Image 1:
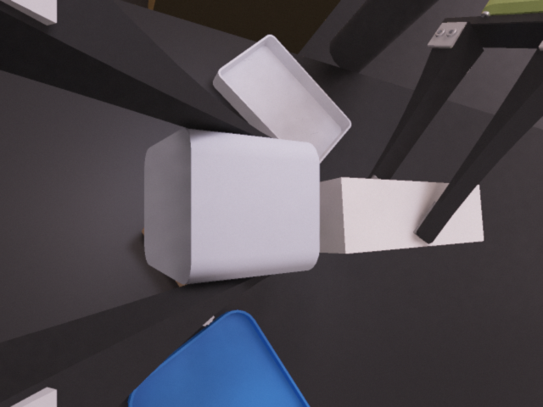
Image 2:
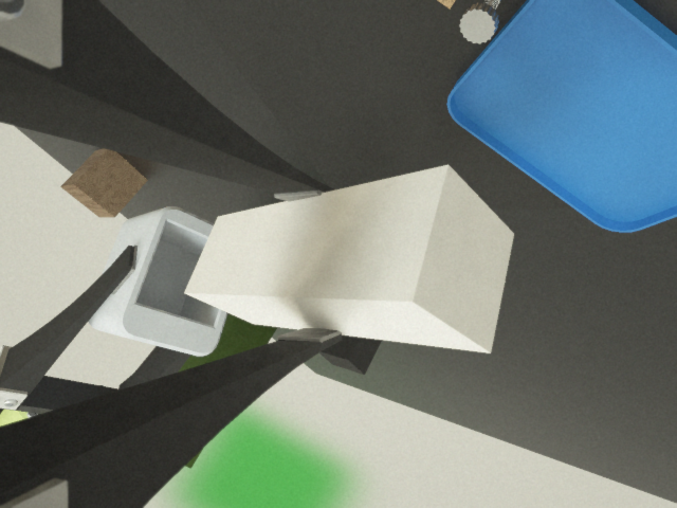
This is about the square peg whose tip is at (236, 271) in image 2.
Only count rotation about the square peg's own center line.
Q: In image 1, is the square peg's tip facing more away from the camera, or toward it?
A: Toward

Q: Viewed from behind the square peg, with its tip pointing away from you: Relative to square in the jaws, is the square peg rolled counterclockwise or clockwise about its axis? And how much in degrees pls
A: Clockwise, 26°

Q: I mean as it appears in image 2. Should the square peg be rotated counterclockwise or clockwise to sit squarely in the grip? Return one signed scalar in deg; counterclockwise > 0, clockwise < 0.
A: 26
